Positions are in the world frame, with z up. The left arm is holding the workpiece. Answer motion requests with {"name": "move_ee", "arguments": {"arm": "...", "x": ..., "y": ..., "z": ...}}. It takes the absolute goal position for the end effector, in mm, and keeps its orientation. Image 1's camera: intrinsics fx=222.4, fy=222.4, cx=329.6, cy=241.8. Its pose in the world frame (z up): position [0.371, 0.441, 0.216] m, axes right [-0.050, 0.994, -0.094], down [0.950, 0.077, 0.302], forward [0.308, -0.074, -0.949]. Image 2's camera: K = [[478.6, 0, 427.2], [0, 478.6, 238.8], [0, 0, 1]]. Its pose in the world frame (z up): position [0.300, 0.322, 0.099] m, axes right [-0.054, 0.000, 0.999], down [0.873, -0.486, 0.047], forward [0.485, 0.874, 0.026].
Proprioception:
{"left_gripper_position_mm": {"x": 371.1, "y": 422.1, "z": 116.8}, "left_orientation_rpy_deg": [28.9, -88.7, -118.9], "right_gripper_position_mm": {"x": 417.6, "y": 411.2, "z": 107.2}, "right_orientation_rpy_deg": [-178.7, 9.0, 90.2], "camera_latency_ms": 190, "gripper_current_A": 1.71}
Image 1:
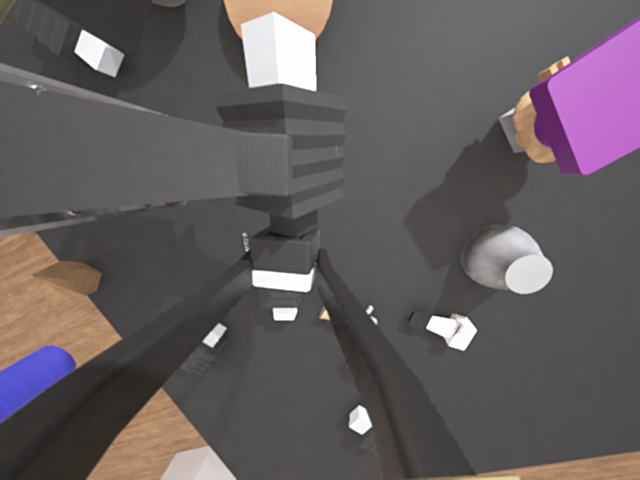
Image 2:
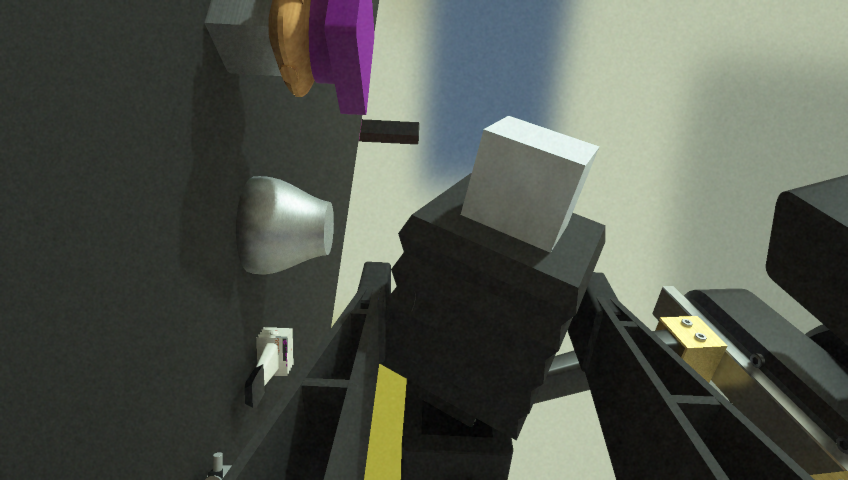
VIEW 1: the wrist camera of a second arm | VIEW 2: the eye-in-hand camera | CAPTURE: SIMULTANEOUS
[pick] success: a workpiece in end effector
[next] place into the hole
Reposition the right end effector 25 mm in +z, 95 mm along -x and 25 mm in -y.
{"name": "move_ee", "arguments": {"arm": "right", "x": 322.6, "y": 386.2, "z": 132.2}}
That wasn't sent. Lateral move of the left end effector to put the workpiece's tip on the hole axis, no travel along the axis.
{"name": "move_ee", "arguments": {"arm": "left", "x": 371.1, "y": 418.8, "z": 116.7}}
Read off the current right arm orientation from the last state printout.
[-178.7, 9.0, 90.2]
